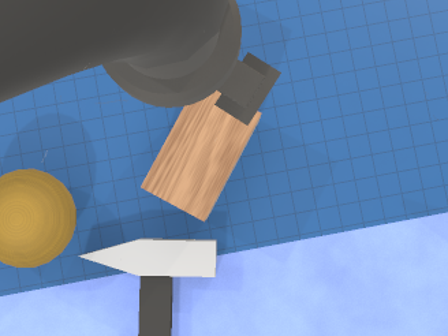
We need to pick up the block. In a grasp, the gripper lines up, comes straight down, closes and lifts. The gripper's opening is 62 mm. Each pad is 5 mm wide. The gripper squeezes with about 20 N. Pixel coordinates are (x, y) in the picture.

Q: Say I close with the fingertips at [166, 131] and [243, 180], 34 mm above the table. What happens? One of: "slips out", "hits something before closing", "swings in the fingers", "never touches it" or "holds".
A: holds
